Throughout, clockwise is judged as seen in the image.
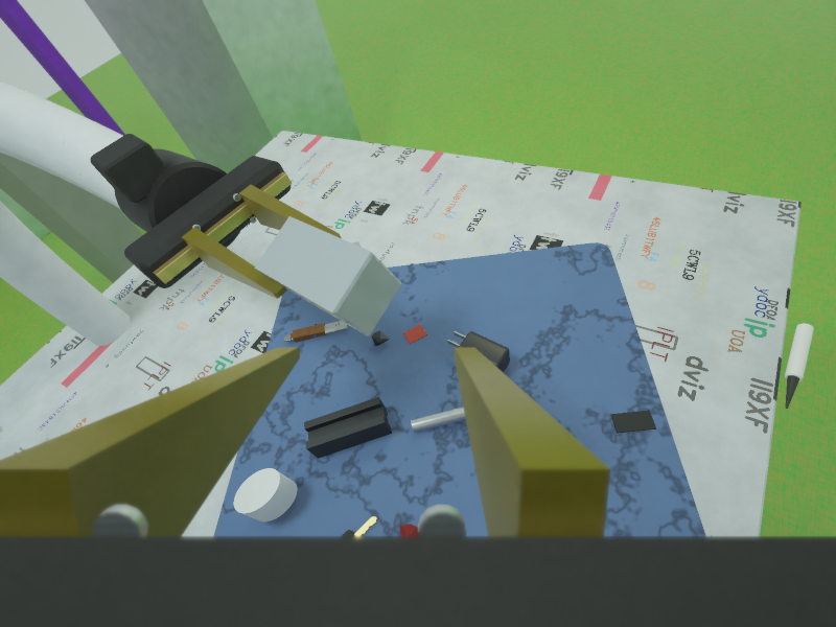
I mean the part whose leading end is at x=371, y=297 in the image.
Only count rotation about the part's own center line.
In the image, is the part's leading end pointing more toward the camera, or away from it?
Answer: toward
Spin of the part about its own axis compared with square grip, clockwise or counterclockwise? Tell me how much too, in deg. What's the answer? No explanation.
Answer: 17 degrees counterclockwise
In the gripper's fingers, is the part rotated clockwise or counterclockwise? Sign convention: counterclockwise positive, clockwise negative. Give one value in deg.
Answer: 17
